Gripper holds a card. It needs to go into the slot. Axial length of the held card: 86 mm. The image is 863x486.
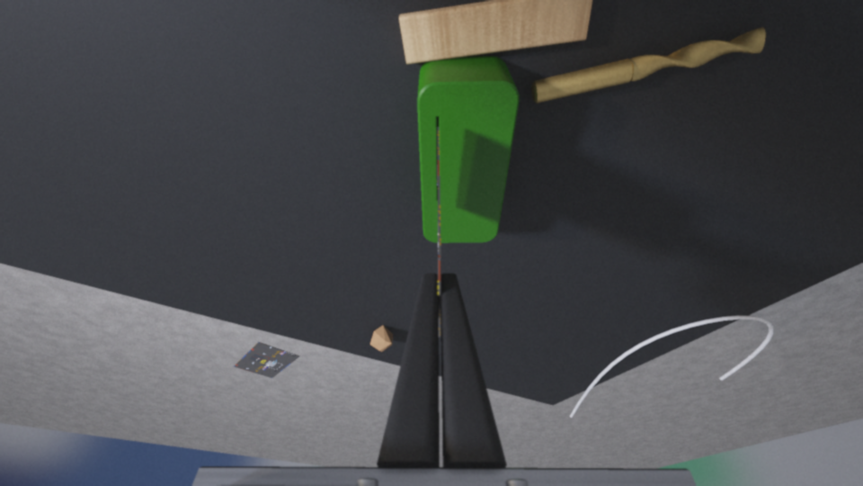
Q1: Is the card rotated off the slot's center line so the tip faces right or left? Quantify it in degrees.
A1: 0°
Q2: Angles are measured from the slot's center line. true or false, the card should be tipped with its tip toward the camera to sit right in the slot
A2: false
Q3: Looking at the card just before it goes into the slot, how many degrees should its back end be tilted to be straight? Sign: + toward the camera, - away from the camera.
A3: +2°
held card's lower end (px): [438, 171]
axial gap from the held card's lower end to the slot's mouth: 9 mm
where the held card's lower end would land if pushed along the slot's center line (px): [438, 162]
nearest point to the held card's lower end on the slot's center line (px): [438, 171]
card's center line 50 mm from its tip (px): [438, 236]
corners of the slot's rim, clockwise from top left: [436, 118], [439, 118], [439, 199], [437, 199]
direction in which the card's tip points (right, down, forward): [0.01, -0.73, 0.68]
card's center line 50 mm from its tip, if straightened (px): [439, 233]
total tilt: 2°
